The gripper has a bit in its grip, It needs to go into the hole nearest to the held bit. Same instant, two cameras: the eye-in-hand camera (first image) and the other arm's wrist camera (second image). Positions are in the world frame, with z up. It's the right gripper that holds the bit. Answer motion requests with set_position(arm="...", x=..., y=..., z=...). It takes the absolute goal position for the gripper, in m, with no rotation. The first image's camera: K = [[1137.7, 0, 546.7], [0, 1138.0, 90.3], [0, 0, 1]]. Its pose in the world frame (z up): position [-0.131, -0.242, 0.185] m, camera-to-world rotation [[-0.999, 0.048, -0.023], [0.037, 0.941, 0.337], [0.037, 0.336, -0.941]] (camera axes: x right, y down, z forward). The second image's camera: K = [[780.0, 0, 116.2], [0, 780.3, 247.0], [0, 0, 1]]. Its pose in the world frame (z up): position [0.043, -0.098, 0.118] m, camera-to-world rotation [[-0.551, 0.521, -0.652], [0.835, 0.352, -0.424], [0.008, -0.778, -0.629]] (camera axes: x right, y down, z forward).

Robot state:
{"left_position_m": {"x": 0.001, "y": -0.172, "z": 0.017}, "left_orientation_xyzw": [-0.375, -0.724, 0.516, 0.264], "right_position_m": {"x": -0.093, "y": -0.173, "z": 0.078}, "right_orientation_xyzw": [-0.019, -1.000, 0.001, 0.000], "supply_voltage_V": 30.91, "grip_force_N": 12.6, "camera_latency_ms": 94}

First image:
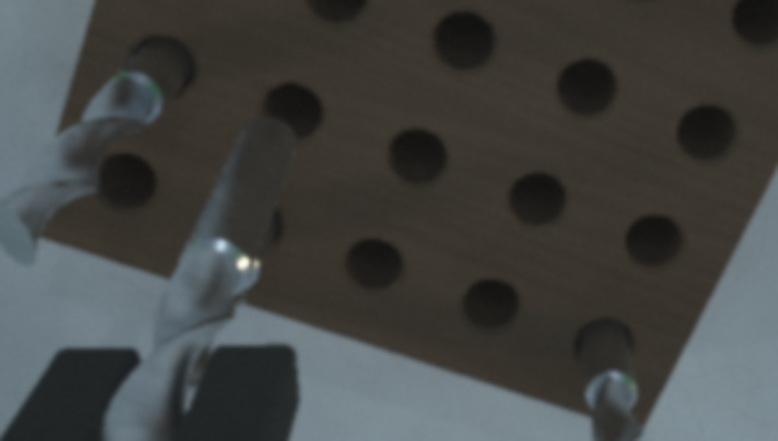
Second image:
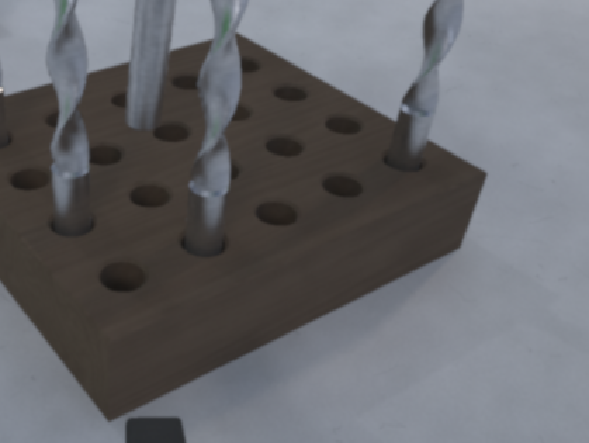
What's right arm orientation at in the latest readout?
[-0.019, -1.000, 0.001, 0.000]
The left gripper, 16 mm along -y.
set_position(arm="left", x=0.001, y=-0.188, z=0.017)
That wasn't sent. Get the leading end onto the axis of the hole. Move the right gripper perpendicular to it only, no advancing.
set_position(arm="right", x=-0.093, y=-0.170, z=0.078)
